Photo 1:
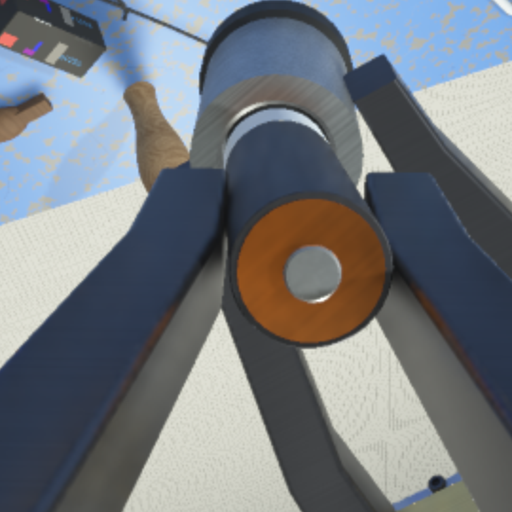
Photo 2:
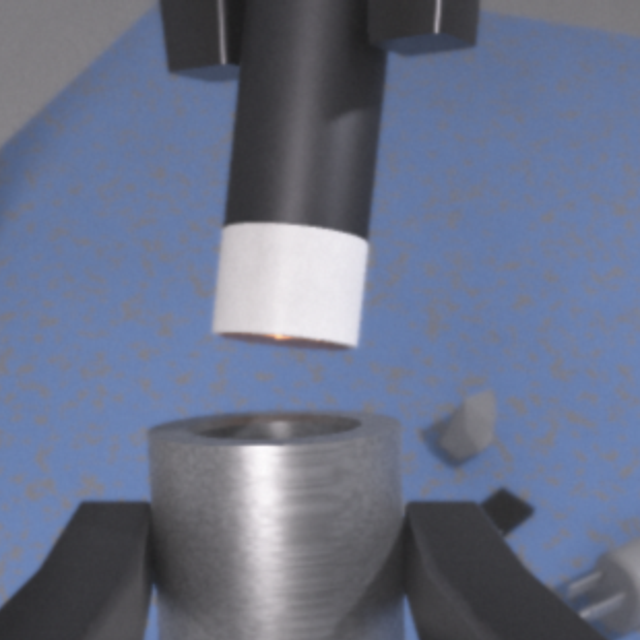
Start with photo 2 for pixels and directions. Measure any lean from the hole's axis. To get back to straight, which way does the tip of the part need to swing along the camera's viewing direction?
Away from the camera
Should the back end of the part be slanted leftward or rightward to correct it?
It should be slanted leftward.
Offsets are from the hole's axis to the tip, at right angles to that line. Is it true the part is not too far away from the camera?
No
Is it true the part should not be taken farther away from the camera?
Yes
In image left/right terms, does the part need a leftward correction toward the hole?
Yes
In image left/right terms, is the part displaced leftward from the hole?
No
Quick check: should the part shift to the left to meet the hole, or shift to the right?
It should shift to the left.
